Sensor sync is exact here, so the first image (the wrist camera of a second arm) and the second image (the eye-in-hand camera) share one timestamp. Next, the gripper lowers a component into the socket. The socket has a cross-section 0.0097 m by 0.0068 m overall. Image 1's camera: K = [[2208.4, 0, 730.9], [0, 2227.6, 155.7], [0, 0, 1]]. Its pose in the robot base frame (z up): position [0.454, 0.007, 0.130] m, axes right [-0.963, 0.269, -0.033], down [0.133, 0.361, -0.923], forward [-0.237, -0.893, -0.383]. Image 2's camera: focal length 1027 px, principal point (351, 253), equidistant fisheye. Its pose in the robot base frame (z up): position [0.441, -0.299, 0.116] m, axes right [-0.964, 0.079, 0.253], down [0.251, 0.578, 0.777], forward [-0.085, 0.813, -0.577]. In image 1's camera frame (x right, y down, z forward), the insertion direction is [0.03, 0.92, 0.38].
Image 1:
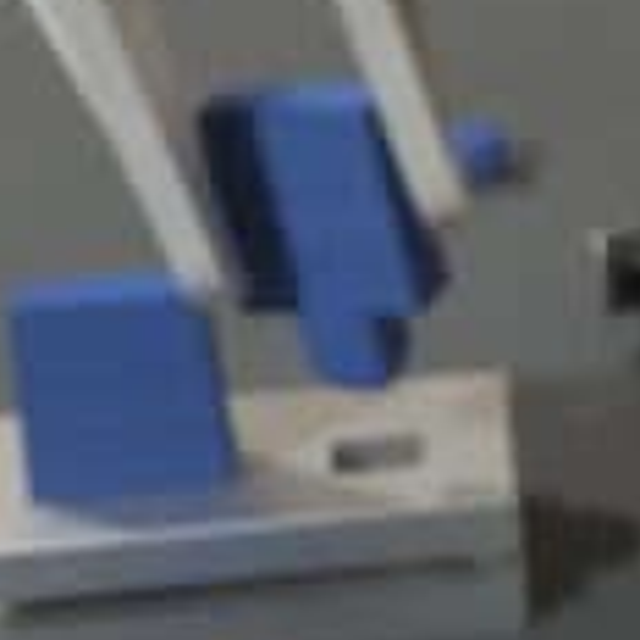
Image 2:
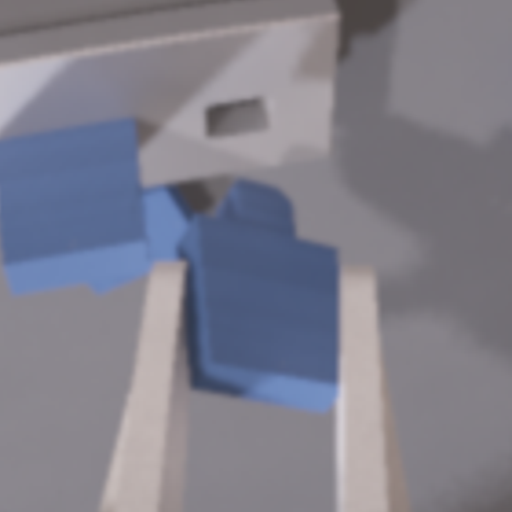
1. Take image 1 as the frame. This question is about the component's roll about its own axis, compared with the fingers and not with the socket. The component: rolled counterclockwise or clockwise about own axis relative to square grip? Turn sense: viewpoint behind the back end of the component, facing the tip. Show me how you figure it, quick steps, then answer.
Across its tip, its midline runs from (338, 378) to (395, 380)
Square in the fingers, that would run from (335, 386) to (398, 372)
So it's rolled about 27° clockwise
=> Clockwise

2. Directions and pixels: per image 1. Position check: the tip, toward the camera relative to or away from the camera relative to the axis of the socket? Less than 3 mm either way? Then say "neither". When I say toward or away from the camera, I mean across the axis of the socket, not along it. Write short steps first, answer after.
Image 1: tip at (366, 379), socket at (378, 454)
Image 2: tip at (253, 192), socket at (238, 118)
Let g be the gap along the axis, d the offset away from image 1's camera, and s the offset to the right in image 1
s ≈ -0.3 mm
In image 1 it looks 7.4 mm out along the axis: 0.87 g + 0.49 d = 7.4
In image 2 it looks 10.2 mm out along the axis: 0.72 g - 0.69 d + 0.06 s = 10.2
Solving: g = 10.6 mm, d = -3.7 mm
=> Toward

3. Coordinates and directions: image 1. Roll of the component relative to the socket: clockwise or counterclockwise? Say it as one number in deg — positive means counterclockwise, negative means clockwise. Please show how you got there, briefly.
Across its tip, its midline runs from (338, 378) to (395, 380)
Matched to the socket, that would run from (335, 386) to (398, 372)
So it's rolled about 26° clockwise
=> -26

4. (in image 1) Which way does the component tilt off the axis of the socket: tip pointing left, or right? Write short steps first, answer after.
Tip at (366, 379)
30 mm back along its center line: (294, 102)
If it were straight, that would be at (336, 96)
The difference has a component of 42.6 px left
At about 10.74 px/mm, that's 42.6 / 10.74 = 4.0 mm
Its back end leans asin(4.0 / 30) = 8° that way, so its tip points right
=> Right
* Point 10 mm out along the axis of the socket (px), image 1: (368, 367)
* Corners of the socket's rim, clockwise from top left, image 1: (331, 442), (425, 433), (425, 466), (329, 475)
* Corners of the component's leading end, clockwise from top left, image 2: (238, 176), (281, 187), (267, 207), (224, 196)
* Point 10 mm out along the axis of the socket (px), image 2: (252, 170)
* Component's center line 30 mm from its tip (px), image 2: (270, 385)
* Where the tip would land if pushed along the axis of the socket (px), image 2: (238, 136)
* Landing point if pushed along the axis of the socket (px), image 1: (376, 472)

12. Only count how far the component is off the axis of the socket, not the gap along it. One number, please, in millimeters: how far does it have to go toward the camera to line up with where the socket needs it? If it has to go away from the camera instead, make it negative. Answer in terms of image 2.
+3.7 mm

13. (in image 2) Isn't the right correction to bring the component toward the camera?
Yes
